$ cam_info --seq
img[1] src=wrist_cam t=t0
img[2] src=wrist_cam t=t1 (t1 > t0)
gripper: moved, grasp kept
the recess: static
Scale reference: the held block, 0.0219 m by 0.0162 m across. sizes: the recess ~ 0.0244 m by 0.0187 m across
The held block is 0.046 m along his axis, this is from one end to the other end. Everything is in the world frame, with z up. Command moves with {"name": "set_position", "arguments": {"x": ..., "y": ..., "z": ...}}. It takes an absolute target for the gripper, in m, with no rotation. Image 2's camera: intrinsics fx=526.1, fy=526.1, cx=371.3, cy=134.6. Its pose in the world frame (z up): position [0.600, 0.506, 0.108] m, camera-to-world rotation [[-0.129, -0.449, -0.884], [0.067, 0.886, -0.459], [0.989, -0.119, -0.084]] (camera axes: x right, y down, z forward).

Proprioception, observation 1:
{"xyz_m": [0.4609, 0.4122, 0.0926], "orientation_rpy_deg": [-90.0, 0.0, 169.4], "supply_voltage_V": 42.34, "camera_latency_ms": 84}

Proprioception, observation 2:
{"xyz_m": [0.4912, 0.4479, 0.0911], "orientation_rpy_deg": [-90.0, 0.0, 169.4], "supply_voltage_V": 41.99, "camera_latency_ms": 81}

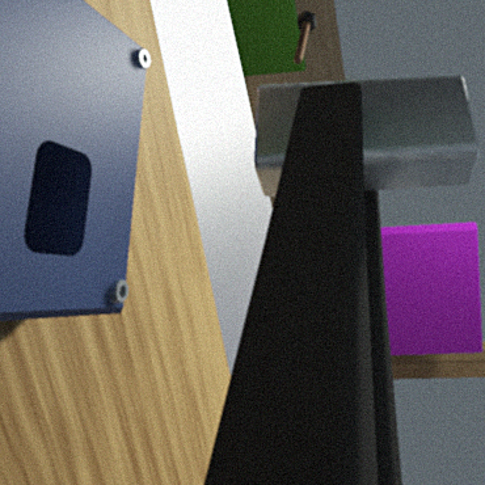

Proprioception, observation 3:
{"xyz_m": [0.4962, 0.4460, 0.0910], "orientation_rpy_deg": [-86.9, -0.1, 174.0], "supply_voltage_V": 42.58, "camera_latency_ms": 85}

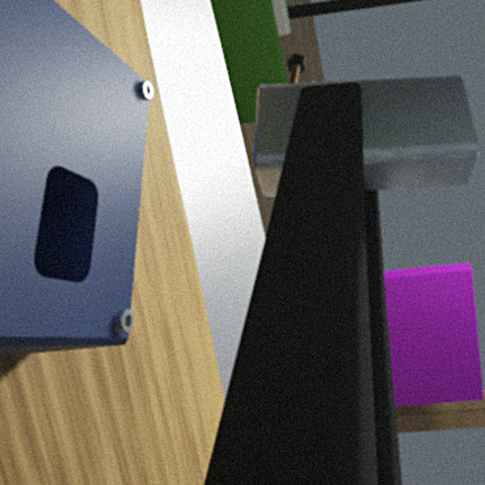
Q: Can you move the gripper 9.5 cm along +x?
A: {"name": "set_position", "arguments": {"x": 0.5912, "y": 0.4460, "z": 0.0910}}

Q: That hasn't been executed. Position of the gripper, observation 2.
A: [0.4912, 0.4479, 0.0911]
